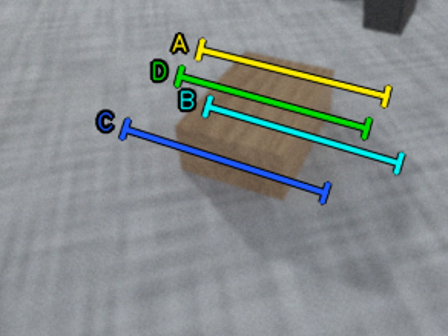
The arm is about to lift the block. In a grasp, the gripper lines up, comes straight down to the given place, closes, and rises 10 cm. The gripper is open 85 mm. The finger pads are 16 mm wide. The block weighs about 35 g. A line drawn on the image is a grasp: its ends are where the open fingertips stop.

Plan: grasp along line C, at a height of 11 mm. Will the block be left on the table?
No.
